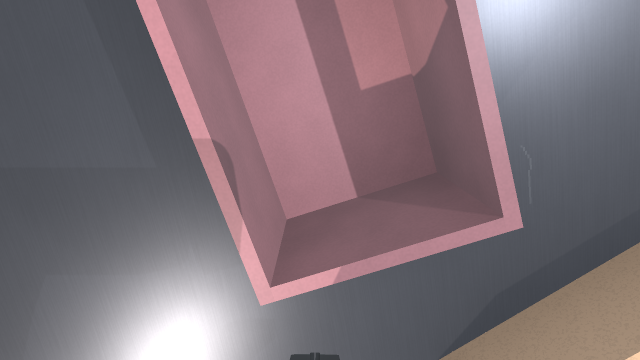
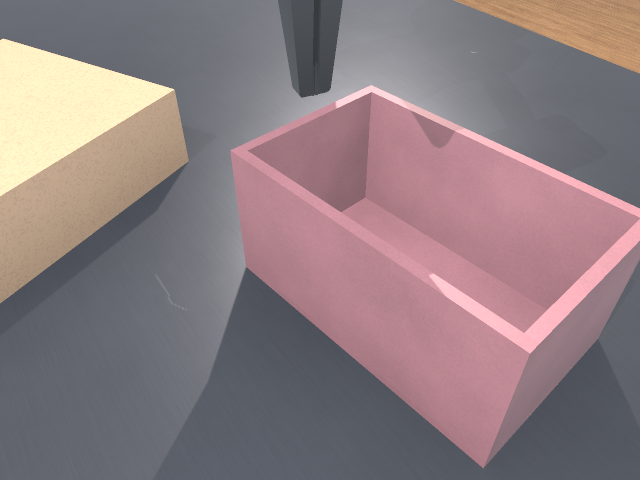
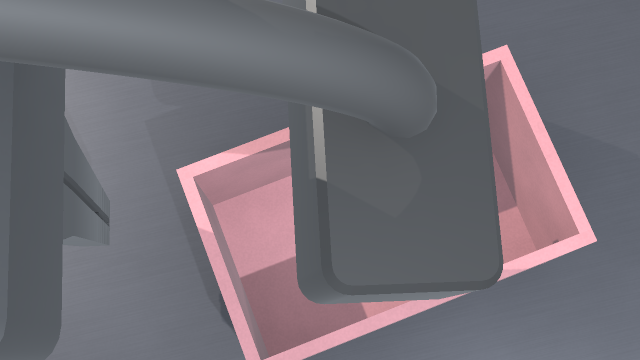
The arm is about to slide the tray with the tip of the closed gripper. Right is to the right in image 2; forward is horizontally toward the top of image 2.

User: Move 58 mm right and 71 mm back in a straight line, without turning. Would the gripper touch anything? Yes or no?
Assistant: Yes
